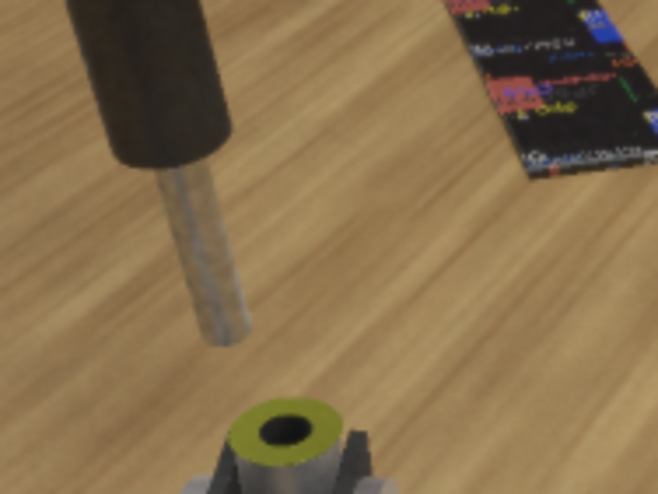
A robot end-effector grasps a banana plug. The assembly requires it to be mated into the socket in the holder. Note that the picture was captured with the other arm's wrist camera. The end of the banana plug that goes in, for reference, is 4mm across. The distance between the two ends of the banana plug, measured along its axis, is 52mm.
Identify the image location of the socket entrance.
(285, 430)

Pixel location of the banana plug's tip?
(228, 337)

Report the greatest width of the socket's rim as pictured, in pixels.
55

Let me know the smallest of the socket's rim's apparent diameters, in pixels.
32

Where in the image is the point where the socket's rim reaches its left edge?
(258, 435)

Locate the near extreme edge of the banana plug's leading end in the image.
(230, 347)

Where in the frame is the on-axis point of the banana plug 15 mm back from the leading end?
(182, 173)

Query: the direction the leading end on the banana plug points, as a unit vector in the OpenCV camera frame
[0.06, 0.77, 0.64]

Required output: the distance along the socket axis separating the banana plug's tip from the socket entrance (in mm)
9.0

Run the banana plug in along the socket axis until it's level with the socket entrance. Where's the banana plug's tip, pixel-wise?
(244, 429)

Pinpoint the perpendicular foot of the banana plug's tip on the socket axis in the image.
(271, 337)

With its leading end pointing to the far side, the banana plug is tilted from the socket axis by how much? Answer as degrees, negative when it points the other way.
3

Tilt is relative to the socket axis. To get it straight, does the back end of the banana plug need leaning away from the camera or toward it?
Away from the camera

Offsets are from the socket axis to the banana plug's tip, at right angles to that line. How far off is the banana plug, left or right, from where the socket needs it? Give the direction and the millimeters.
3.2 mm left

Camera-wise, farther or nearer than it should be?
Farther

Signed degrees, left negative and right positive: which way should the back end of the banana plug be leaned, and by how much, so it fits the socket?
+5°

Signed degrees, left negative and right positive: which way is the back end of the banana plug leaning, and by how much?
-5°
